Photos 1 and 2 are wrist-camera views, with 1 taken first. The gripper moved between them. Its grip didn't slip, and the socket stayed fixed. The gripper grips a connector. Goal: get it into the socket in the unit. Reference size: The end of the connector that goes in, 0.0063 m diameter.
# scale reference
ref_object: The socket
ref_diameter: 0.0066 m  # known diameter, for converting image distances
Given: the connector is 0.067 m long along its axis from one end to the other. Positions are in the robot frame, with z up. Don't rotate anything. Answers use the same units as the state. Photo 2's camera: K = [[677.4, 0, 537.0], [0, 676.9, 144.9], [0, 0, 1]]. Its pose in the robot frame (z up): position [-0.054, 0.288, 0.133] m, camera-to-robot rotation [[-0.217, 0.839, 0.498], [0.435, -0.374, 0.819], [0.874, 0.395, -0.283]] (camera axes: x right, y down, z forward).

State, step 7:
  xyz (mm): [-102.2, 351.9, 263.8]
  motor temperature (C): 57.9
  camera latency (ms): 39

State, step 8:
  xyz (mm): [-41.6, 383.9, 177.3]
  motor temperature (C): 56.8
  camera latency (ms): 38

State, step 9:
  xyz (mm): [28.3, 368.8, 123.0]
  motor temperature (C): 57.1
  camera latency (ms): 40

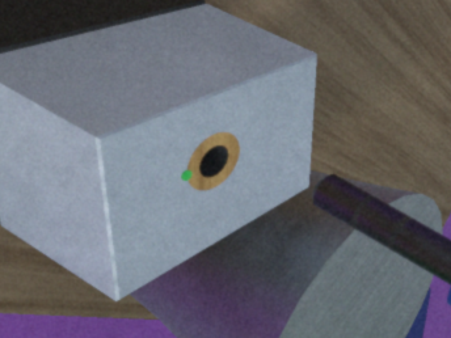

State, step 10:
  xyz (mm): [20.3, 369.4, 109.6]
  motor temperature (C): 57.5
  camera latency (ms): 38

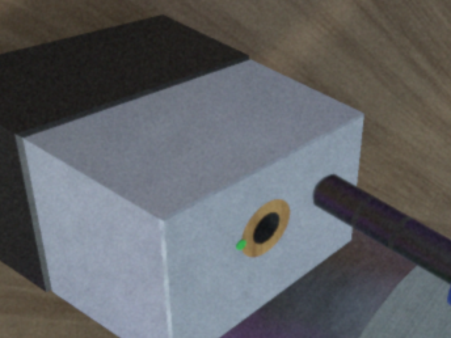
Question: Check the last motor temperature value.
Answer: 57.5 C
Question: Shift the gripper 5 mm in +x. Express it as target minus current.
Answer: [5.0, 0.0, 0.0]
